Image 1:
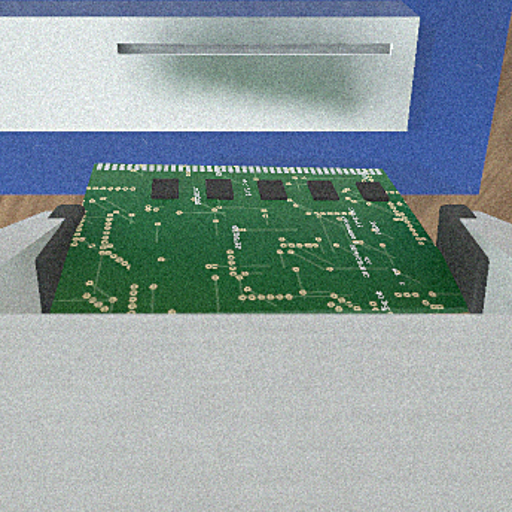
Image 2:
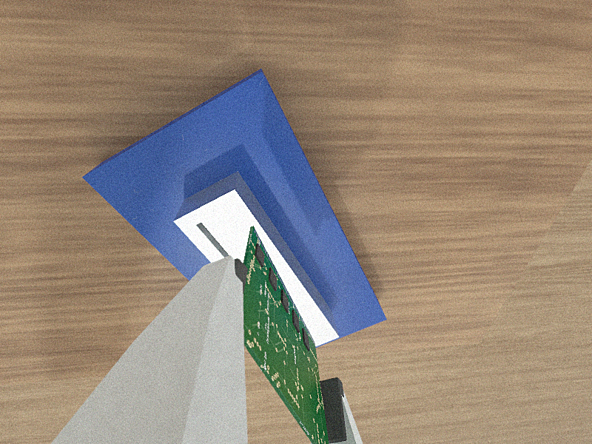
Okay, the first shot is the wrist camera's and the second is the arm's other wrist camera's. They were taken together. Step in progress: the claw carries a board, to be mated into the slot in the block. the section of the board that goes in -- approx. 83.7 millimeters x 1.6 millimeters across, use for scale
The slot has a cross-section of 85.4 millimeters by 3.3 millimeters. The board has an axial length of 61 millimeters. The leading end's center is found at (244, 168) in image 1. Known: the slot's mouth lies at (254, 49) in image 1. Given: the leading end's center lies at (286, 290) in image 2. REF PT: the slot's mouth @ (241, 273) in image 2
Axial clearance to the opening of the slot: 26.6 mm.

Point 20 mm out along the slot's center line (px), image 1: (253, 68)
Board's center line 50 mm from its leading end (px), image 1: (268, 279)
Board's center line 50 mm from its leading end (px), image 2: (289, 379)
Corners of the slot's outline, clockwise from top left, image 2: (196, 225), (201, 223), (276, 310), (272, 312)
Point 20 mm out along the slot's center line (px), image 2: (239, 298)
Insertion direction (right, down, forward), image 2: [-0.11, -0.53, 0.84]
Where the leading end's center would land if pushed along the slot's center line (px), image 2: (282, 258)
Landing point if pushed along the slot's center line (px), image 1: (246, 130)

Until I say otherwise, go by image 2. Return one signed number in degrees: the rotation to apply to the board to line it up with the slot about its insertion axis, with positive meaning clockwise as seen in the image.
-5

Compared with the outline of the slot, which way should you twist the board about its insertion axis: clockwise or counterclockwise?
Twist it counterclockwise.

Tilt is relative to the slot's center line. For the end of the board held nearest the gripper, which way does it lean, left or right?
left

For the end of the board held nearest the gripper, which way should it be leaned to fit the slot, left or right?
right

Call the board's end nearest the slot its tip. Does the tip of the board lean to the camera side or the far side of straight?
It leans to the far side, by 7°.

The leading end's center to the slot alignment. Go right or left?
Left

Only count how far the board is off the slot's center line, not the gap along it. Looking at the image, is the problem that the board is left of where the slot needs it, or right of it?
It's right of it.

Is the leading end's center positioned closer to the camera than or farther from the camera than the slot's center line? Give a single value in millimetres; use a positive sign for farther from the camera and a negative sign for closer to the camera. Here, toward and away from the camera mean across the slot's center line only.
-11.4

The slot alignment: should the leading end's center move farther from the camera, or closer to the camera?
Farther

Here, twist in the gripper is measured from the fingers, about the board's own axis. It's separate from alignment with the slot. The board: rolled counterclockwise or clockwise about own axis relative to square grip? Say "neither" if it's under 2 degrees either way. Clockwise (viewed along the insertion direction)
Clockwise
